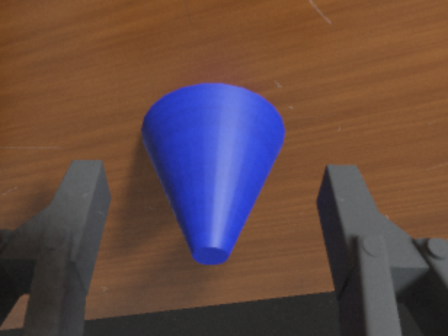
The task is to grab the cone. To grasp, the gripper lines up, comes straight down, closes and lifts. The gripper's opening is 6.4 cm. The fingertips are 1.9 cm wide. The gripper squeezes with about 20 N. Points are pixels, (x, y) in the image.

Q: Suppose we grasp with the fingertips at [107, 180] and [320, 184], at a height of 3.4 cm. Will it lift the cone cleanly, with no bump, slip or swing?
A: No.
